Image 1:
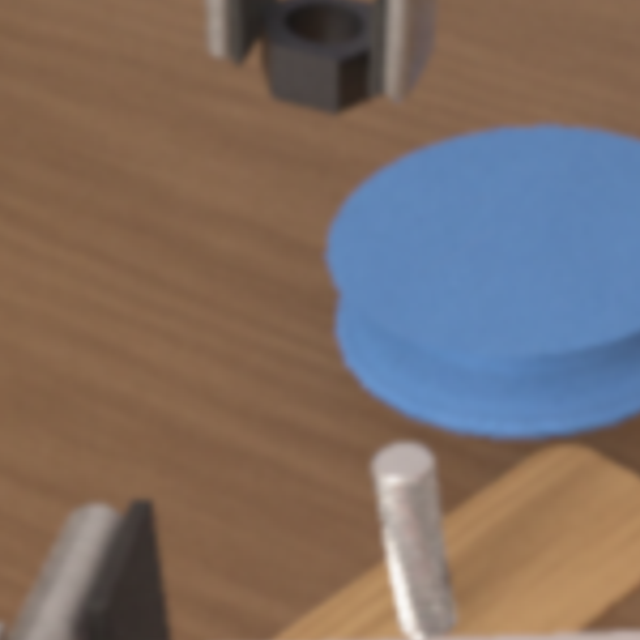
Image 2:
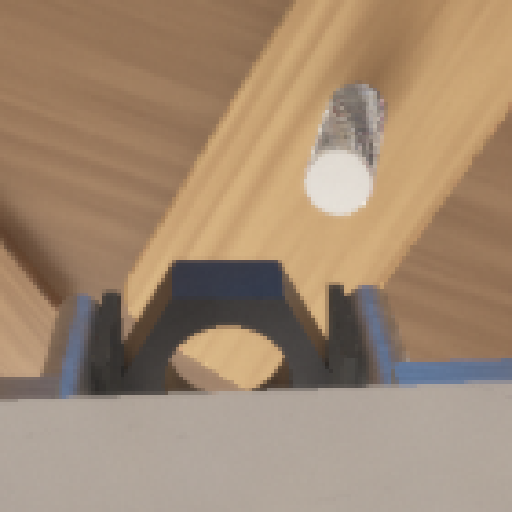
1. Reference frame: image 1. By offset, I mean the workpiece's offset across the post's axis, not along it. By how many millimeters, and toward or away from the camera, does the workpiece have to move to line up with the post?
8.9 mm toward the camera.

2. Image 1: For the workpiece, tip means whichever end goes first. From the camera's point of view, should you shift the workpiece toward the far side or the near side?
The near side

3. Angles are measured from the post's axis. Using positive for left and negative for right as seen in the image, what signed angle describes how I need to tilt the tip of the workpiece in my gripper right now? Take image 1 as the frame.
-9°

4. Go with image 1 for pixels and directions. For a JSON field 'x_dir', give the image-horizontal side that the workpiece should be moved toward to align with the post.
right

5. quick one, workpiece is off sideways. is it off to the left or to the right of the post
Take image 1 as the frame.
to the left
